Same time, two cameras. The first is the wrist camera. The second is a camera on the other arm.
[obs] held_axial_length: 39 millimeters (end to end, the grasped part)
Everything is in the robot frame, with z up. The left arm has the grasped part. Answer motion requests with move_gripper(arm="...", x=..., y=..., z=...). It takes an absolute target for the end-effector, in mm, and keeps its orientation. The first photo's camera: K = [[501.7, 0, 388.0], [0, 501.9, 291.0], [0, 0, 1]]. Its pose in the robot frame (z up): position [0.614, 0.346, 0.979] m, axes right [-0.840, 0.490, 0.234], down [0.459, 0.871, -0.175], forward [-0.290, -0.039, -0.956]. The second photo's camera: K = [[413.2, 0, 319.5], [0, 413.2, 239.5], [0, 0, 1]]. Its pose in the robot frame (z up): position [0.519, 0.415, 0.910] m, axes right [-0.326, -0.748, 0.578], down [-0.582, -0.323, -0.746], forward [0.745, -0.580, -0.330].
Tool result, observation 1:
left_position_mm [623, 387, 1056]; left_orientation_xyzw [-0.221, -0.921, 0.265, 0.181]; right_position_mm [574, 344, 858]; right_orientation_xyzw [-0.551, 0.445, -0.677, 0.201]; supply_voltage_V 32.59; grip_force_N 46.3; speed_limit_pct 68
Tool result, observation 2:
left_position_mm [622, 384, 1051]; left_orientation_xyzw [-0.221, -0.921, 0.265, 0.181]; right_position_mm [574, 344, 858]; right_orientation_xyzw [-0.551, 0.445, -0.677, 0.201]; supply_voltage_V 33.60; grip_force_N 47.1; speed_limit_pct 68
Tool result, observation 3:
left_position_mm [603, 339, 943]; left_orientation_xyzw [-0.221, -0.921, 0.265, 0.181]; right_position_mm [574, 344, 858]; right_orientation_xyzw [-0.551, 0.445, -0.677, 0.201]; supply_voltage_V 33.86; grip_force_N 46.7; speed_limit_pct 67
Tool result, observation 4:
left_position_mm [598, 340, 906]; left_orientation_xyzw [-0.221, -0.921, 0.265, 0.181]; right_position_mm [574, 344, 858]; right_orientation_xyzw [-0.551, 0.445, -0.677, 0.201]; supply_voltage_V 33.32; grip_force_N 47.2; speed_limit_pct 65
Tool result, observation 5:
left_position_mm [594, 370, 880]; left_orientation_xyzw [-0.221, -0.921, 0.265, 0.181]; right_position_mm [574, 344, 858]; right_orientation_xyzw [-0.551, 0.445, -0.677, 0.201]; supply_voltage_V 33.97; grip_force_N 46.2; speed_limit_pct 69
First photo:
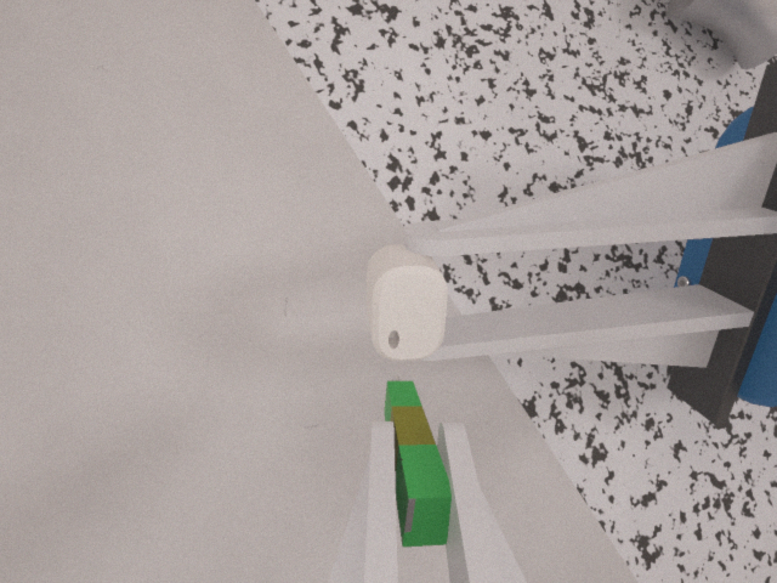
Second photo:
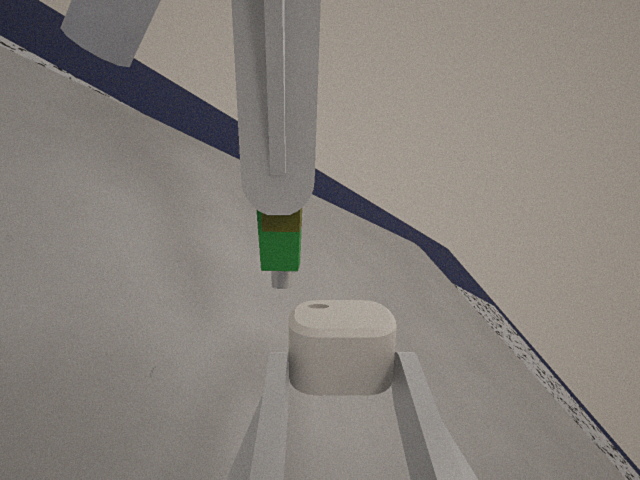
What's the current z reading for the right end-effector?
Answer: 858 mm
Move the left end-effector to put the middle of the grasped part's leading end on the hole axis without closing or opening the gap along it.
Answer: move_gripper(arm="left", x=591, y=363, z=885)
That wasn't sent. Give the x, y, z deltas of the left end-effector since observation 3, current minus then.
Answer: [-9, 31, -63]
